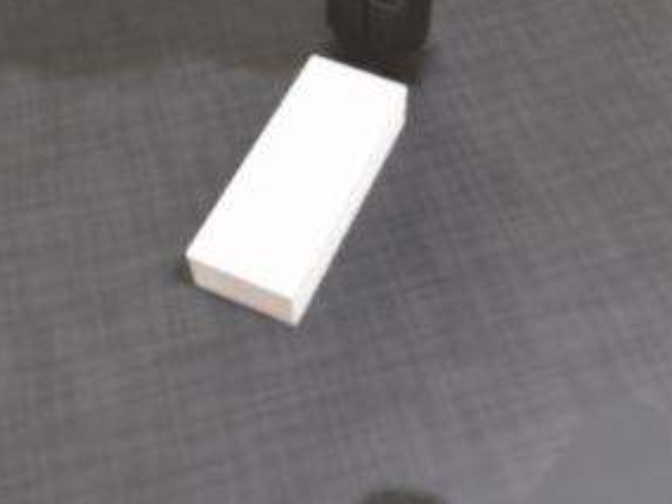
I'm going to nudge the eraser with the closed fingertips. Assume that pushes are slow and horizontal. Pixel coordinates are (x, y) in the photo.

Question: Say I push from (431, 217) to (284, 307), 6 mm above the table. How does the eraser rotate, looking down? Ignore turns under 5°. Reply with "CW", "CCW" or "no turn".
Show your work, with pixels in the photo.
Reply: In the photo, it goes mostly left.
The center of mass is at (304, 182).
The push's line passes below the center of mass.
Pushing left, below the center of mass, turns it clockwise.
Answer: CW
